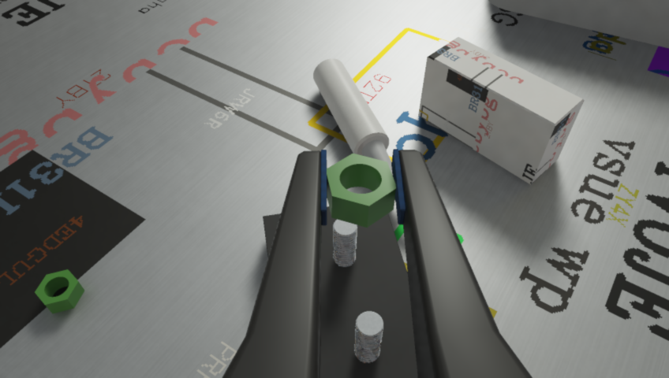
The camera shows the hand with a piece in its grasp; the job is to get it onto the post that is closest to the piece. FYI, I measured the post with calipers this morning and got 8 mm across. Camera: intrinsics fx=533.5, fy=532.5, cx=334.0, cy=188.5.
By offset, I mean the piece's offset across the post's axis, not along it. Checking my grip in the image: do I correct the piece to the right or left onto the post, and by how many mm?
Right, 4.8 mm
